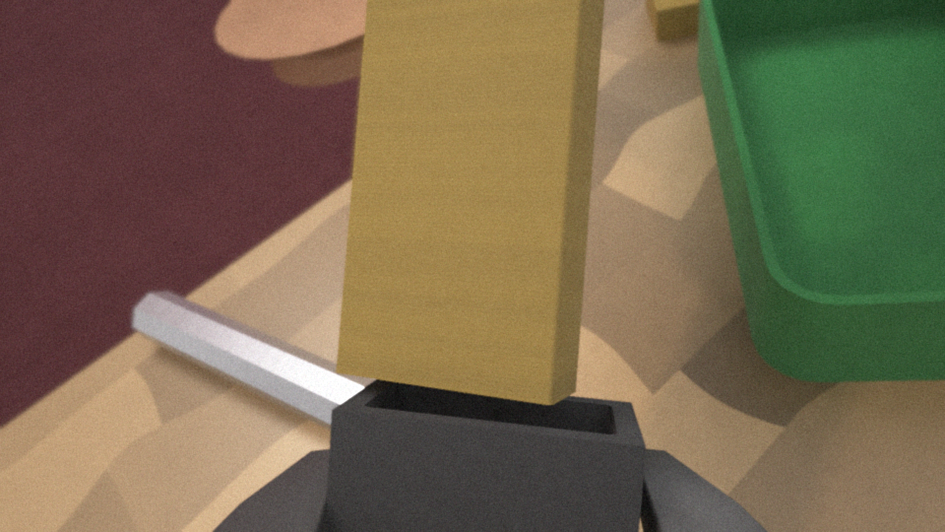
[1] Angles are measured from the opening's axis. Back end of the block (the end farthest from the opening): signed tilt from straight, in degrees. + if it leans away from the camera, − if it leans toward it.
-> 4°
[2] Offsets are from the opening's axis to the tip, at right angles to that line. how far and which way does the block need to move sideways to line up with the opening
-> 6 mm right
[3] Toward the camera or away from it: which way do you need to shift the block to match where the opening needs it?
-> Toward
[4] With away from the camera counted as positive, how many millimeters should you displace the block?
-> -3 mm
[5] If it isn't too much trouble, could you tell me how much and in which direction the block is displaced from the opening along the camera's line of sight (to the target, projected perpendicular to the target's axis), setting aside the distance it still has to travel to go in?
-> 3 mm away from the camera
